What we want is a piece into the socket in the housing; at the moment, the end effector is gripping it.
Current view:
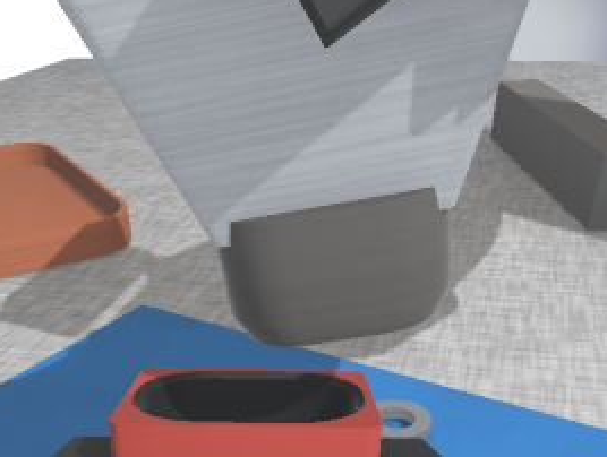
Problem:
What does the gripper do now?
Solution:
Tilt the piece's rear end 10° right and 13° farther from the camera, pivoting on its tip. Shift the piece 13.0 mm left and 0.8 mm closer to the camera. Then slide it straight in.
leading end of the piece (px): (340, 309)
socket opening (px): (249, 394)
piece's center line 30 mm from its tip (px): (313, 70)
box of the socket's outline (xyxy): [139, 372, 357, 420]
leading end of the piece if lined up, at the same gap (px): (248, 309)
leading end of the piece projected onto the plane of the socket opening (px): (336, 394)
